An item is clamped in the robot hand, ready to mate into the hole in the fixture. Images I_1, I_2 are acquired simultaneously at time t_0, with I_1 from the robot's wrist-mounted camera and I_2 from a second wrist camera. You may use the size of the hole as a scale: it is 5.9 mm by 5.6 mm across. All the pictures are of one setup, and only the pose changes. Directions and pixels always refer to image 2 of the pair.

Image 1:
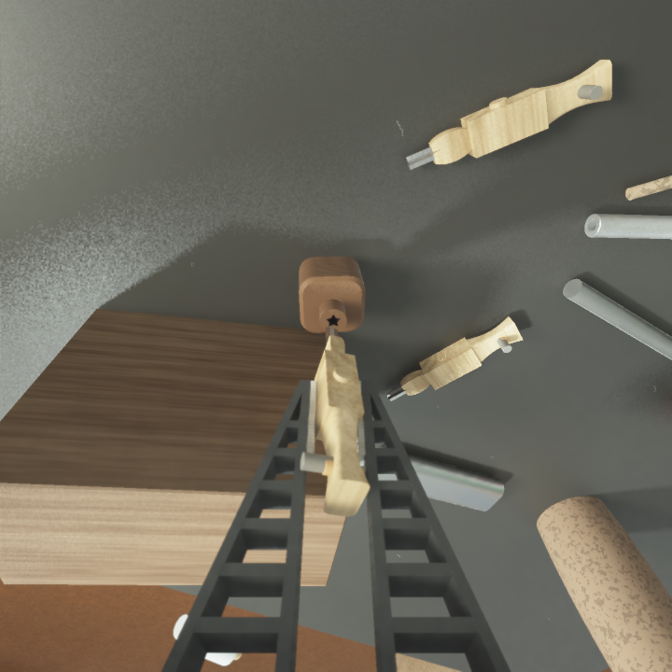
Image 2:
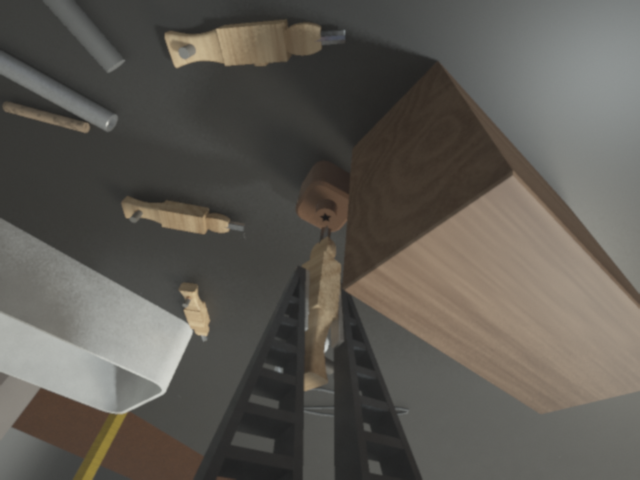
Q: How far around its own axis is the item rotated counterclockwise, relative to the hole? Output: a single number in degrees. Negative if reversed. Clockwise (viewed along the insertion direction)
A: -16

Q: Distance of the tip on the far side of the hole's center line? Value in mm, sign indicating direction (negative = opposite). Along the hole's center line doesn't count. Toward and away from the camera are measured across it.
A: 1

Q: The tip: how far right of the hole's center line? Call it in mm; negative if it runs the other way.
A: 1
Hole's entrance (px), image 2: (325, 217)

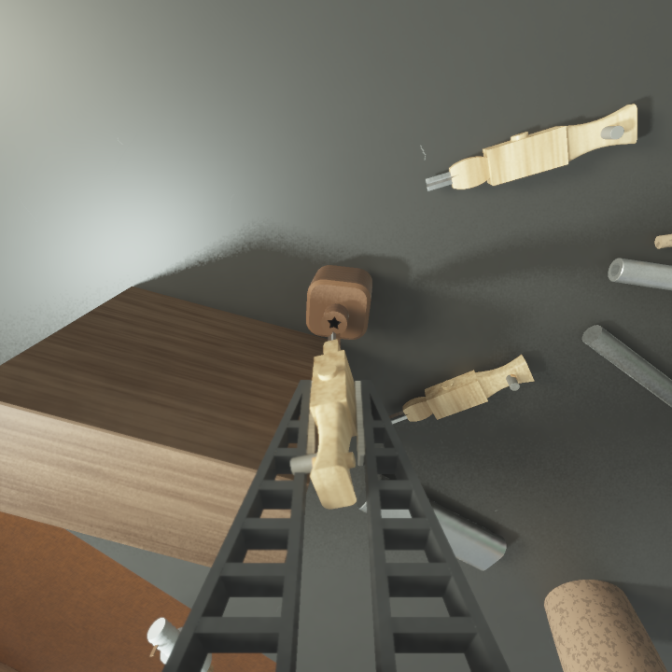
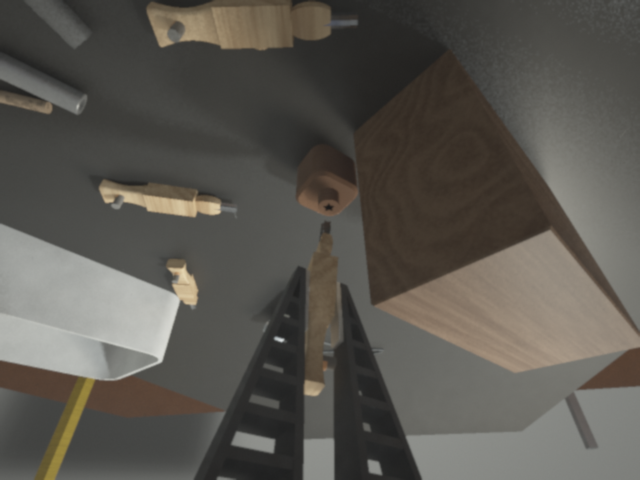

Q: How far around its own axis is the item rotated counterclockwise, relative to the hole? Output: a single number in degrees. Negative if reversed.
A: 20

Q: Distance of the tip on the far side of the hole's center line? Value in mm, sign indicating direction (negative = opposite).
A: -1

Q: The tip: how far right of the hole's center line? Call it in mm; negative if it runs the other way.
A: -1
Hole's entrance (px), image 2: (328, 207)

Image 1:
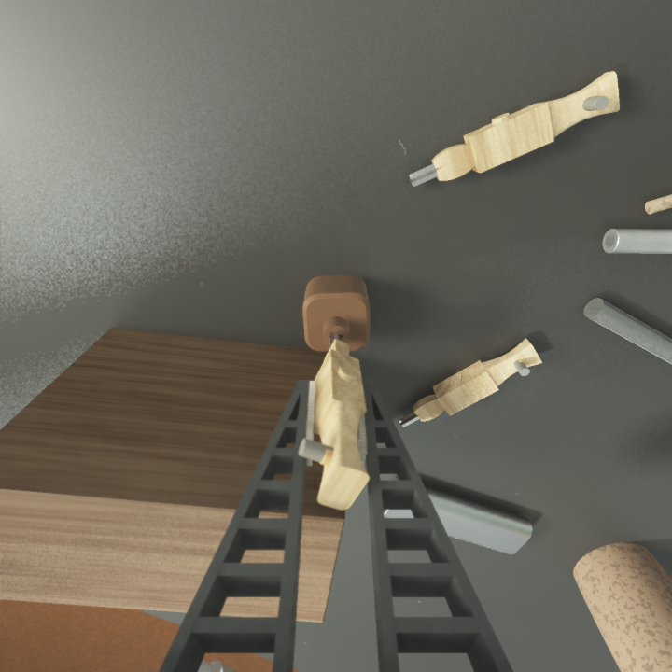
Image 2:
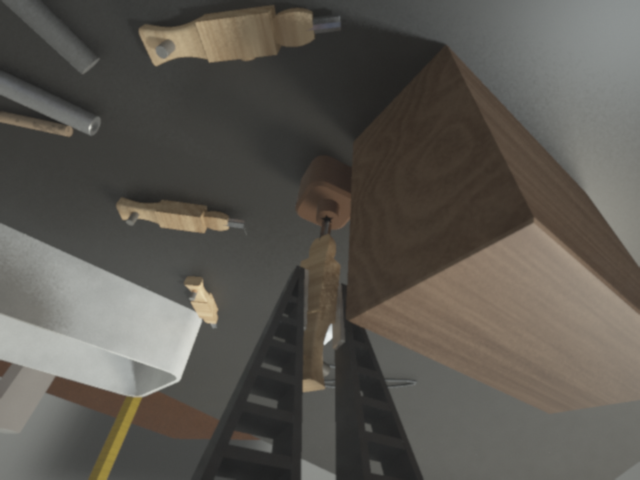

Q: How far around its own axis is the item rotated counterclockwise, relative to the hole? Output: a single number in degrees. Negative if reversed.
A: -27

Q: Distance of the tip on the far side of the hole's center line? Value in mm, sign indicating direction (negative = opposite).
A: 2

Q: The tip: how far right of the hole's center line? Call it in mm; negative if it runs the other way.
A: 0
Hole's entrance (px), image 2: (327, 219)

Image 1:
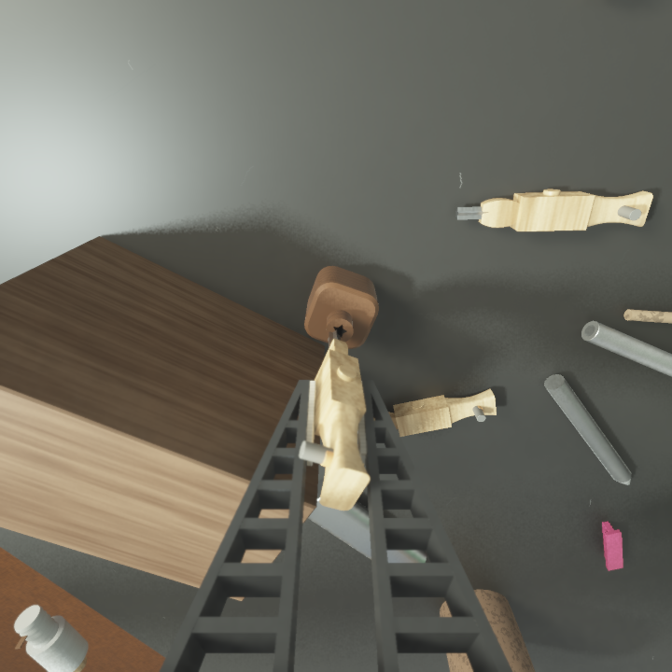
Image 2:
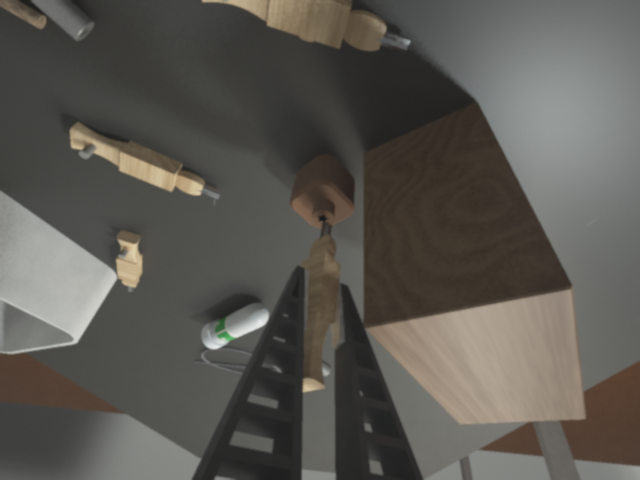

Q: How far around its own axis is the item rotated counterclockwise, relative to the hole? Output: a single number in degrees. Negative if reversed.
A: -2

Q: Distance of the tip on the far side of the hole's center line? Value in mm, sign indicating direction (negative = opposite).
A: 1

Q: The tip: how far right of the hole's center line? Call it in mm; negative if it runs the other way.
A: 2
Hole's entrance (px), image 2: (322, 218)

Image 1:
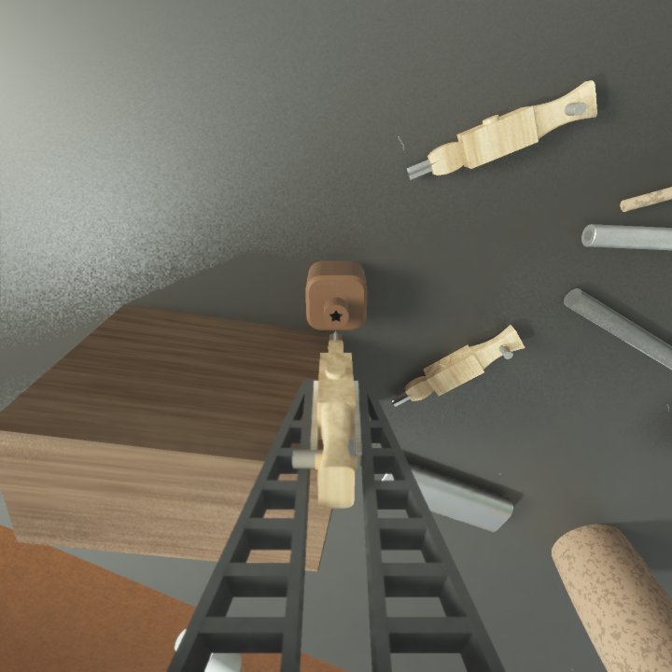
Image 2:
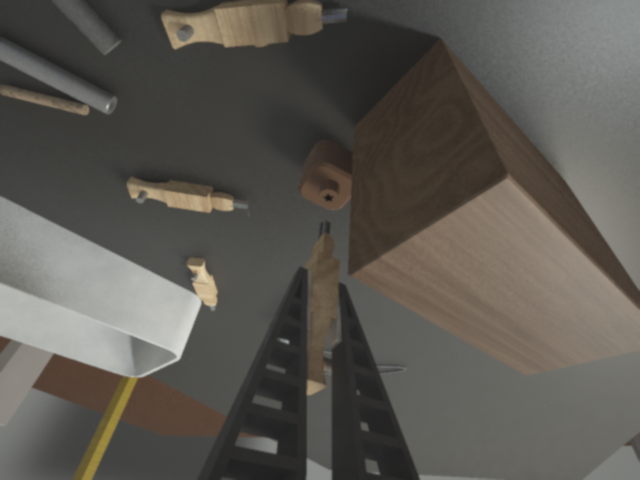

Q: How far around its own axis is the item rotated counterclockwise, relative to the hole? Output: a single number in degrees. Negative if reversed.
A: 0

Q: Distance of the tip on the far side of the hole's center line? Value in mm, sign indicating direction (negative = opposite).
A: 0

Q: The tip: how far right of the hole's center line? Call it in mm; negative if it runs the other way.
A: 0
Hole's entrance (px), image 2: (328, 198)

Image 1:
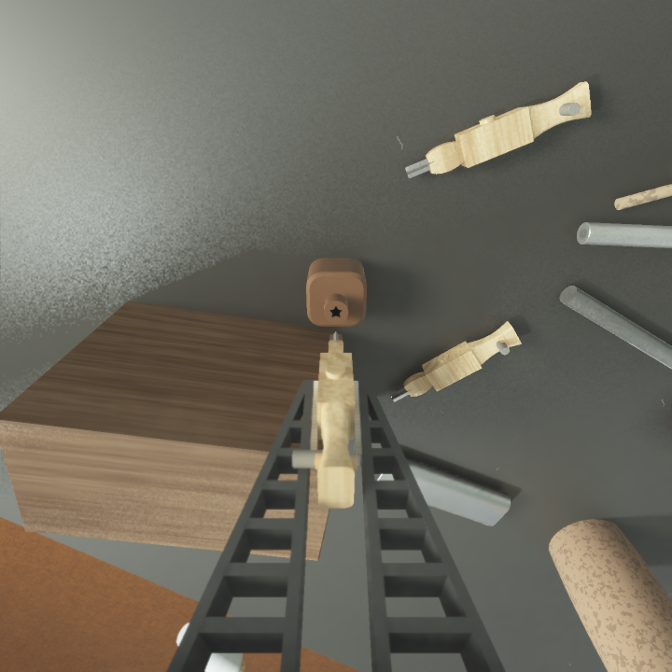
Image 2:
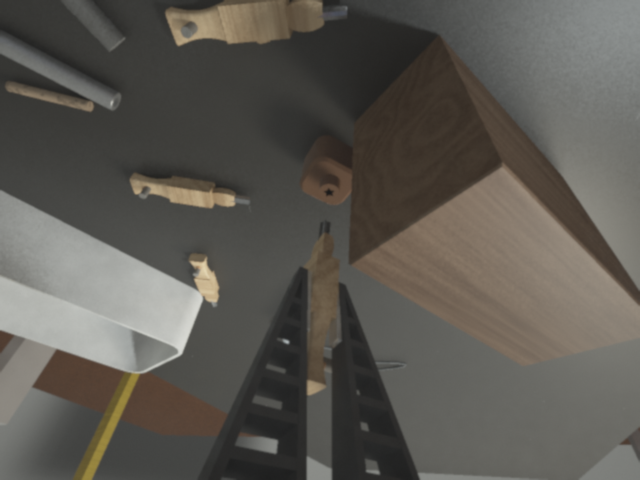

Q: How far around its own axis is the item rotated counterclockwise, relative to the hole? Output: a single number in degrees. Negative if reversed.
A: 0

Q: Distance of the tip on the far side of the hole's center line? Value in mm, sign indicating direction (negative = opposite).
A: 0

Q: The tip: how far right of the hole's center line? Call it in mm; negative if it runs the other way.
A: 0
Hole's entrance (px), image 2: (329, 192)
